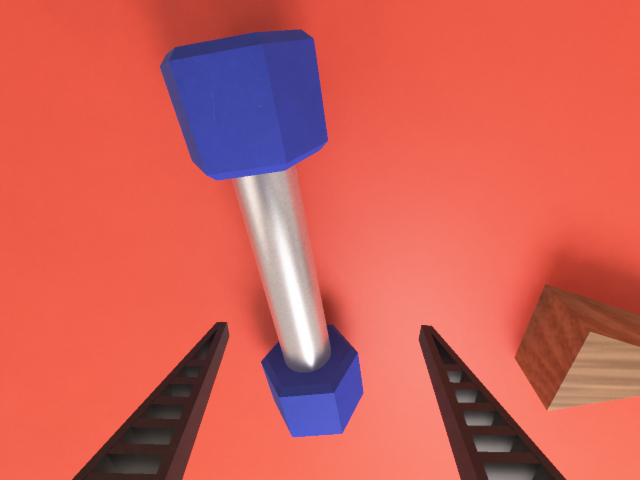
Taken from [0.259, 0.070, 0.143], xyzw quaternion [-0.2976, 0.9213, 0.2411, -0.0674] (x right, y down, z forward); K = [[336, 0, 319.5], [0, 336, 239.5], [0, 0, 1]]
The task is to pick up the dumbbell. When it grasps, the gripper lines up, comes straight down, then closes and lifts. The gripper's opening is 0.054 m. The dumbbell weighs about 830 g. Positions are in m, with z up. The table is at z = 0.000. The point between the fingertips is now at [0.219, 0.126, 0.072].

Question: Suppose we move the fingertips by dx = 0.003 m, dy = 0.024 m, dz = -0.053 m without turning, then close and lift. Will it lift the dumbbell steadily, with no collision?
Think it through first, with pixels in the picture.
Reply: Open fingertips: [226, 272] and [347, 274]
Their height above the table: 0.019 m
Way in: clear.
The fingers overlap it by 0.015 m from their tips.
Width at the pads: 0.024 m
Once gripped, the pads press on it about 10° from head-on.
Weight: about 830 g
Center of mass: [288, 271], 0.003 m horizontally from the middle of where it's gripped
The pads can hold that.
Answer: Yes

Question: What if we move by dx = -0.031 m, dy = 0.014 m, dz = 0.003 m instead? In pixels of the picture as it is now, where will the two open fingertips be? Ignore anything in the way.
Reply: [289, 407] and [461, 410]

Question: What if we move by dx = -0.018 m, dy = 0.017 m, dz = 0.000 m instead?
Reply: [252, 386] and [422, 390]

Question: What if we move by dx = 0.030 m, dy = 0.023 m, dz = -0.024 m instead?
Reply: [139, 280] and [293, 282]

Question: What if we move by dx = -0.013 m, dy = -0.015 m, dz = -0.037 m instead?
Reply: [303, 248] and [450, 250]
